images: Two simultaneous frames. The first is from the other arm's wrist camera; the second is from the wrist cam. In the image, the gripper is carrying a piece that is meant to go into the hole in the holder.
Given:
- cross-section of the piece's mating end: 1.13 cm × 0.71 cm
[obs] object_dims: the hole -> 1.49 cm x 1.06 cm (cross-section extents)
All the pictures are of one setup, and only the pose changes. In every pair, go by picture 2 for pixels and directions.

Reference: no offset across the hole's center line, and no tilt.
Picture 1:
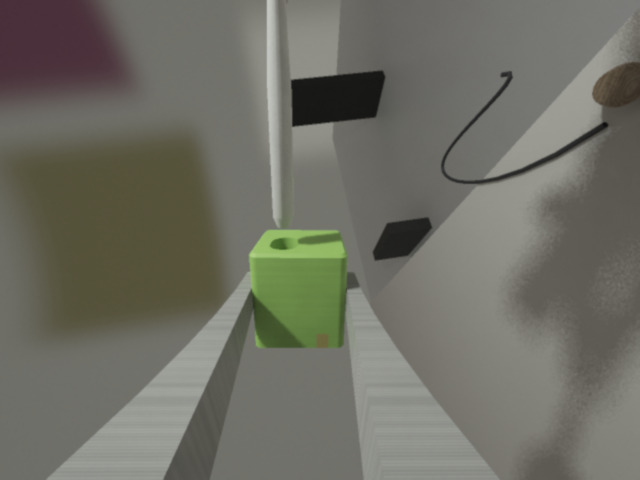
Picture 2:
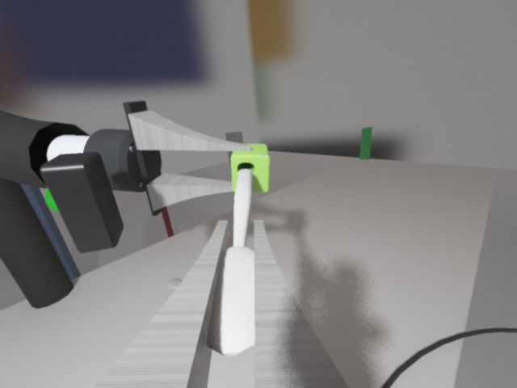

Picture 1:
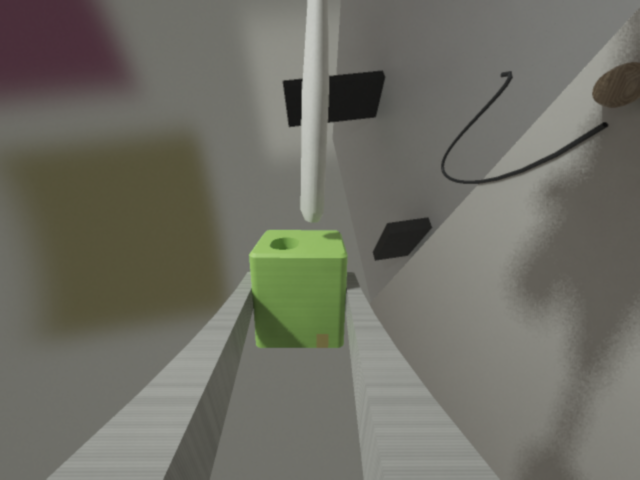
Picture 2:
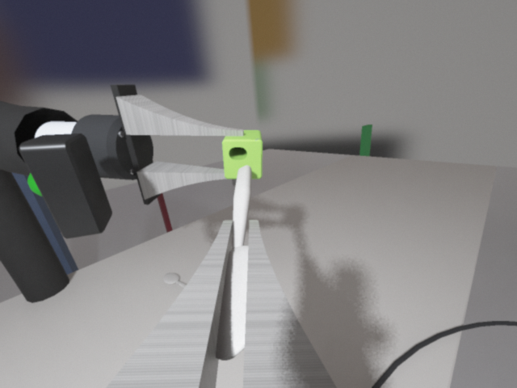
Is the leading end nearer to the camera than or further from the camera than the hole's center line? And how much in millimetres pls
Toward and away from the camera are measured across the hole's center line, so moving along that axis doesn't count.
9.0 mm further
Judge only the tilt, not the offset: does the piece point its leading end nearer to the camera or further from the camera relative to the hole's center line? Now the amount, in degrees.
1.5° nearer
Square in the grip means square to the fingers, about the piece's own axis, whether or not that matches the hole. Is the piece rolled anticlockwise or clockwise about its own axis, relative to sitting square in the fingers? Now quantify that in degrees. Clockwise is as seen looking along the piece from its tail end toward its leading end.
28.4° anticlockwise
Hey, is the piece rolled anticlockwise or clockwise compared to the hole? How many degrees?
28.4° anticlockwise
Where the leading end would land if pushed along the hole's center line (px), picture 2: [245, 165]
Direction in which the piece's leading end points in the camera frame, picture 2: [-0.02, -0.49, 0.87]

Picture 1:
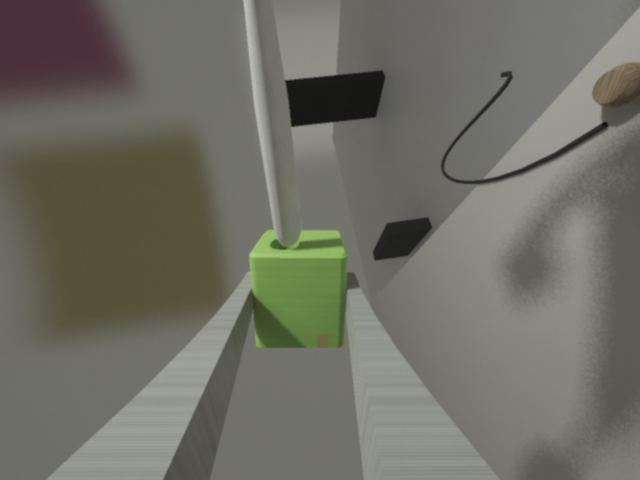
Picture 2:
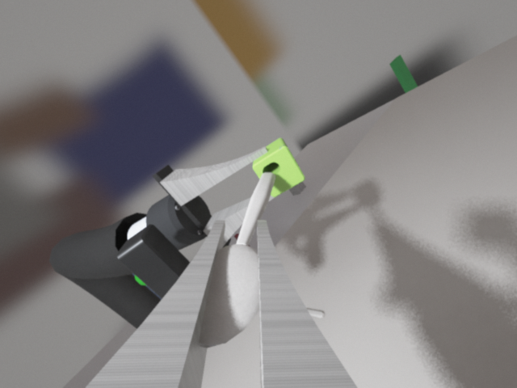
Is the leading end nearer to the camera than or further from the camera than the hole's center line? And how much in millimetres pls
3.7 mm further
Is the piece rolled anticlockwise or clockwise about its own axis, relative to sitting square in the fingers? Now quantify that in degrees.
2.1° anticlockwise
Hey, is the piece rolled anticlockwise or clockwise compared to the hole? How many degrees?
31.4° clockwise
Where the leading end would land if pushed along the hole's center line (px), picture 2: [269, 174]
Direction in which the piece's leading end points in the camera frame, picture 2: [0.18, -0.42, 0.89]

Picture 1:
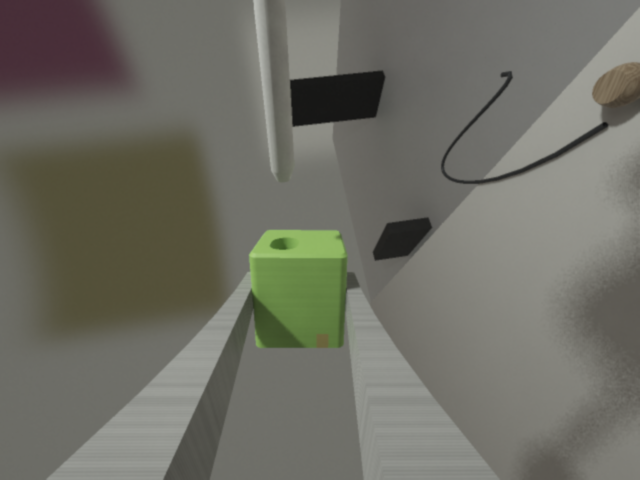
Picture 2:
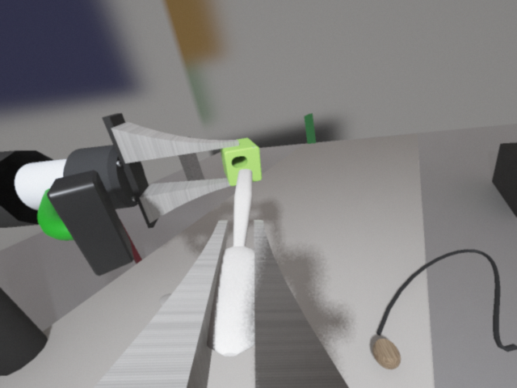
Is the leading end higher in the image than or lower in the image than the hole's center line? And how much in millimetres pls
0.5 mm lower
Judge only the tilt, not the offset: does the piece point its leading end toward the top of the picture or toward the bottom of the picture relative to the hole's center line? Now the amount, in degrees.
0.5° up
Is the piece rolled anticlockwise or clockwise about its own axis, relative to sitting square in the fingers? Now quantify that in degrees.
0.0°
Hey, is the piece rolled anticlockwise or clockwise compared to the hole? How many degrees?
5.7° clockwise
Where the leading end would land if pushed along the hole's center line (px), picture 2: [239, 162]
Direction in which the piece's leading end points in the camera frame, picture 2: [-0.02, -0.46, 0.89]

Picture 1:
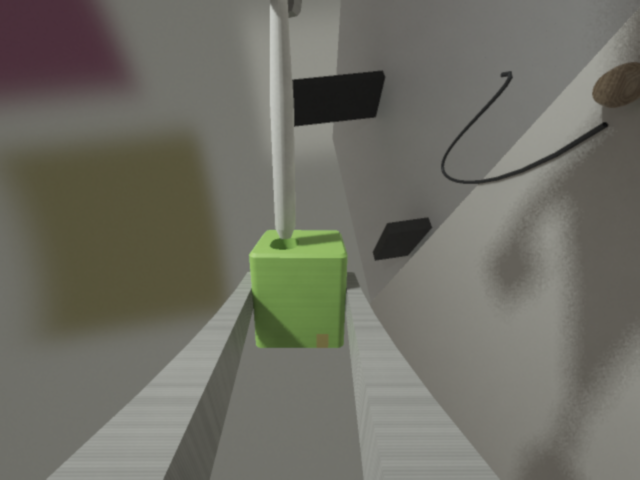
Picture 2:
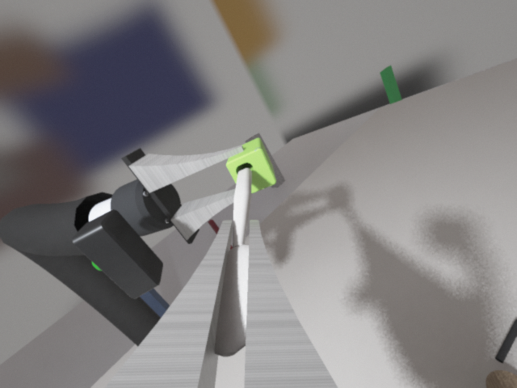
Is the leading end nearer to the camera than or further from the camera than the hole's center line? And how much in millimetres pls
0.4 mm further
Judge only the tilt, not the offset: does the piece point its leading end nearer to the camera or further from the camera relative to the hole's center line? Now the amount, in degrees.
0.0°
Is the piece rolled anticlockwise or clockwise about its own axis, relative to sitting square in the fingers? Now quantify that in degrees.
24.7° anticlockwise
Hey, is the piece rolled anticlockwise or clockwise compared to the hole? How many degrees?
0.0°
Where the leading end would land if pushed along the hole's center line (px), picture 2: [245, 170]
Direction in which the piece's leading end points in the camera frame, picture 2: [-0.02, -0.46, 0.89]

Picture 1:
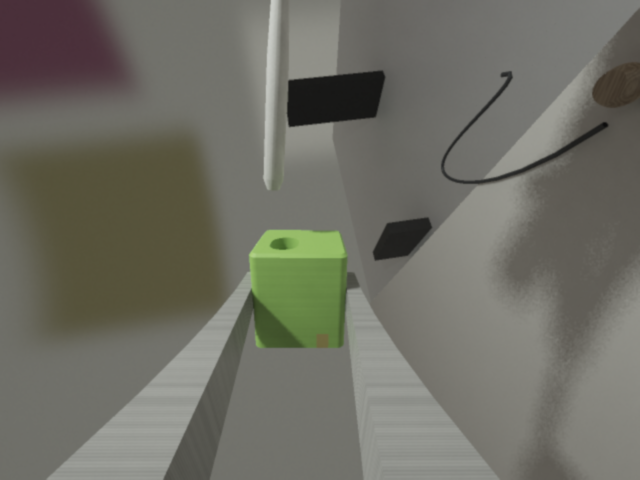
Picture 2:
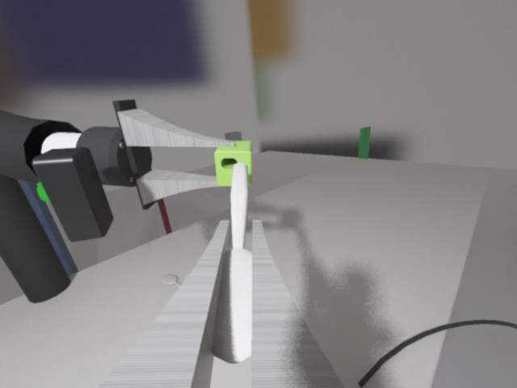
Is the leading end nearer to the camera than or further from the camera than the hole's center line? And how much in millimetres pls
7.9 mm nearer
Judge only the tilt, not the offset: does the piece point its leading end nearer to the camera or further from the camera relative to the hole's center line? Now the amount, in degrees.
3.7° nearer
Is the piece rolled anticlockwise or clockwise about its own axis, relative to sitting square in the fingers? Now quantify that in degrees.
0.1° clockwise
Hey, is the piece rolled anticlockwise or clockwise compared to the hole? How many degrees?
0.0°
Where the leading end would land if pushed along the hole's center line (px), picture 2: [241, 157]
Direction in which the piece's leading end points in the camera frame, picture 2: [-0.06, -0.53, 0.85]
